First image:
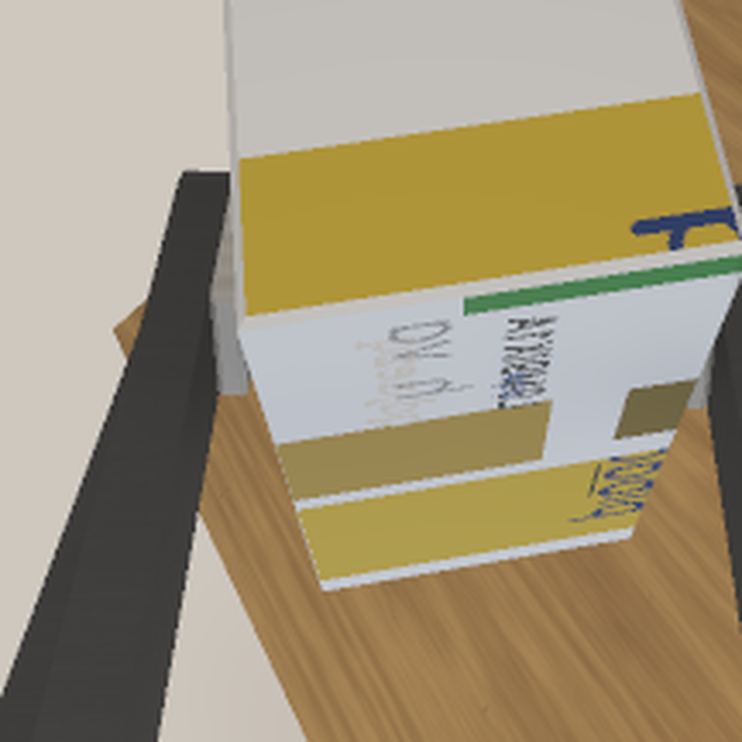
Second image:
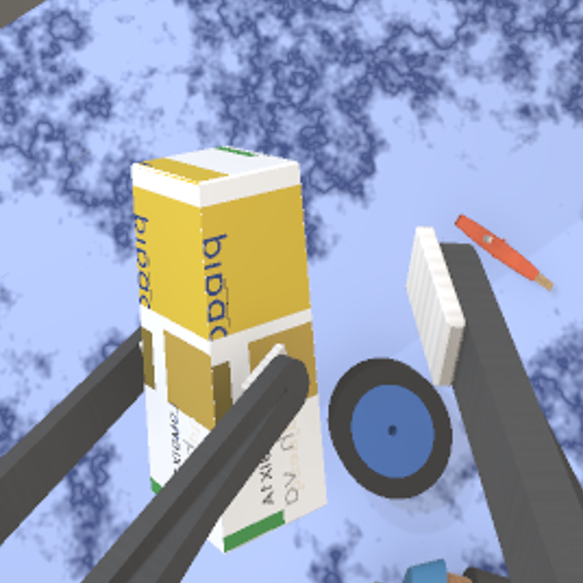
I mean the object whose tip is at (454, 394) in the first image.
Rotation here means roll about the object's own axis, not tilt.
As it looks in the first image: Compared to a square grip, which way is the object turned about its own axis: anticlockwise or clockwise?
anticlockwise
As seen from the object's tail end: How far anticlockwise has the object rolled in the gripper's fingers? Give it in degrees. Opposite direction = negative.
10
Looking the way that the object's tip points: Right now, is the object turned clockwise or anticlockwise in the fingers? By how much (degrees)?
anticlockwise, 10°
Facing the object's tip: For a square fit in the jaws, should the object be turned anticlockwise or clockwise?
anticlockwise
